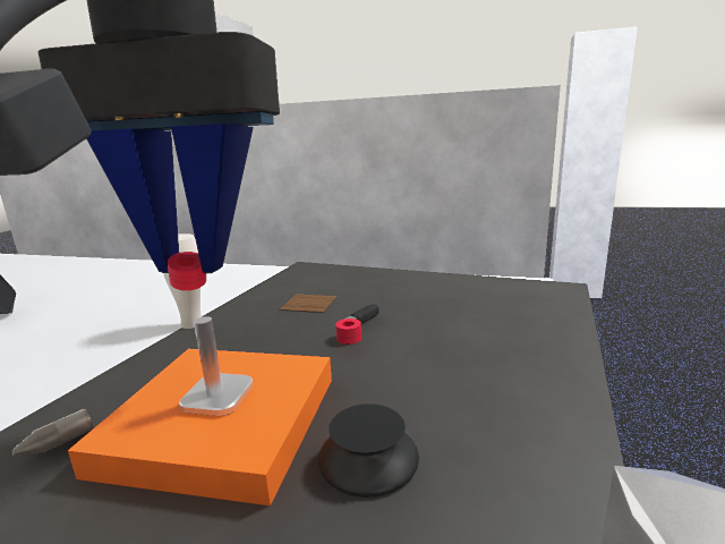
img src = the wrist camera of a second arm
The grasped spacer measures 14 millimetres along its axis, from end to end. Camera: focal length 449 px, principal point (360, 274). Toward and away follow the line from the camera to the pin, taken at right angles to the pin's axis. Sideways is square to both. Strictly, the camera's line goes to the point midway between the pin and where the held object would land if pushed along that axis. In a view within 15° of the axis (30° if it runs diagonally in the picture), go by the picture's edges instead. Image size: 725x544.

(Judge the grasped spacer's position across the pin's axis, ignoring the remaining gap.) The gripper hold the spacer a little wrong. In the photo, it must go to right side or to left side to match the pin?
Right side

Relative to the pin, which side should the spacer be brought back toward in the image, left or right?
Right

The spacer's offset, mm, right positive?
-4.0 mm

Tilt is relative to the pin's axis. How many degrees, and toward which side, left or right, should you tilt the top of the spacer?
3.8 degrees, left

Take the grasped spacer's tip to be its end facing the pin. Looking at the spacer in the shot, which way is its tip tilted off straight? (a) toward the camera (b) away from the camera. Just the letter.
b

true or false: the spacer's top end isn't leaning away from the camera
true

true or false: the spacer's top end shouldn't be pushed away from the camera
false

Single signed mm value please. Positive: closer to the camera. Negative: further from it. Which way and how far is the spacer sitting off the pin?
-26.5
